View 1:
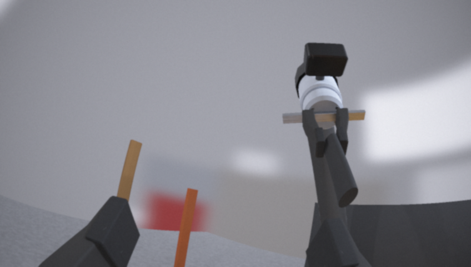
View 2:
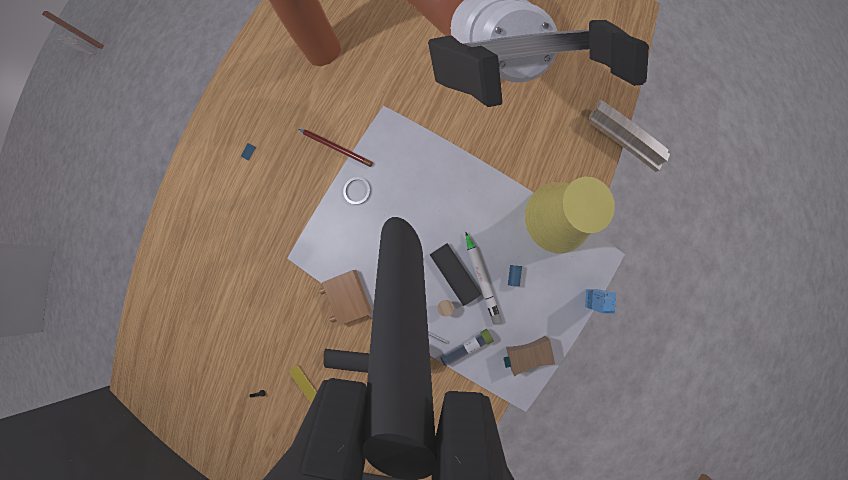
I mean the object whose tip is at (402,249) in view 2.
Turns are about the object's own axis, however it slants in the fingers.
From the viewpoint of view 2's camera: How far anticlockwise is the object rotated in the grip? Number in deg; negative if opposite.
16.9
